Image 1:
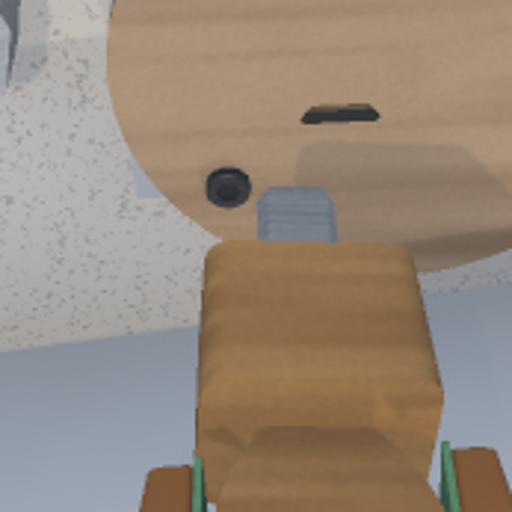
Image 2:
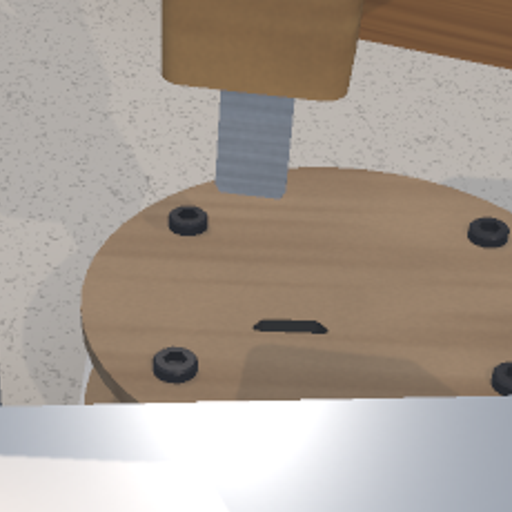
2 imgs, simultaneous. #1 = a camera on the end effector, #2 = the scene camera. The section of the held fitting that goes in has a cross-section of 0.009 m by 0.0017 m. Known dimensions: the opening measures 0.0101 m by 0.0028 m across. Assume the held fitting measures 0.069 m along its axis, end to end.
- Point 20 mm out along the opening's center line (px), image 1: (351, 219)

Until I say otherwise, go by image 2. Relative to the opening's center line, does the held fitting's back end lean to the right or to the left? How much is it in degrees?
Right, 1 degree
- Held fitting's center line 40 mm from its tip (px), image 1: (319, 473)

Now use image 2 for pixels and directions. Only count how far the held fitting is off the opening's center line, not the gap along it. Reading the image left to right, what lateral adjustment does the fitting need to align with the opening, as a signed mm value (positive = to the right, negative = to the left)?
+6.3 mm

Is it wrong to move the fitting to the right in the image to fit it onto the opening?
No
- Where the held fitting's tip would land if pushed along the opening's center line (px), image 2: (243, 310)
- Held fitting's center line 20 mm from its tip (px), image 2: (262, 42)
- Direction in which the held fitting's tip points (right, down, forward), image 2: [-0.02, 0.72, 0.69]
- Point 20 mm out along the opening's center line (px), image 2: (301, 193)
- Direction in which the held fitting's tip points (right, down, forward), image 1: [-0.08, -0.57, 0.82]

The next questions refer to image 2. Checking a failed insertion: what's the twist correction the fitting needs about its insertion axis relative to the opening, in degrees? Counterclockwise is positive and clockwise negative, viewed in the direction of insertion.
7°

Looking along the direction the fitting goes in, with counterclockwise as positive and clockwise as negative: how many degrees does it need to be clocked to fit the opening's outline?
7°
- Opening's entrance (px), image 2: (290, 326)
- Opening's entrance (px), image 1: (340, 113)
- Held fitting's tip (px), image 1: (295, 191)
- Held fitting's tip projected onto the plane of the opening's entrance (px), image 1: (289, 96)
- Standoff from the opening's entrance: 18.0 mm
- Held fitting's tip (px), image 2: (250, 192)

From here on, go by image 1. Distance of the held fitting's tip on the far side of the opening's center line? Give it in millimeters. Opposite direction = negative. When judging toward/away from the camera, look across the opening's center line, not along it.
-3.3

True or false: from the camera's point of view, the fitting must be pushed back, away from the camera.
True
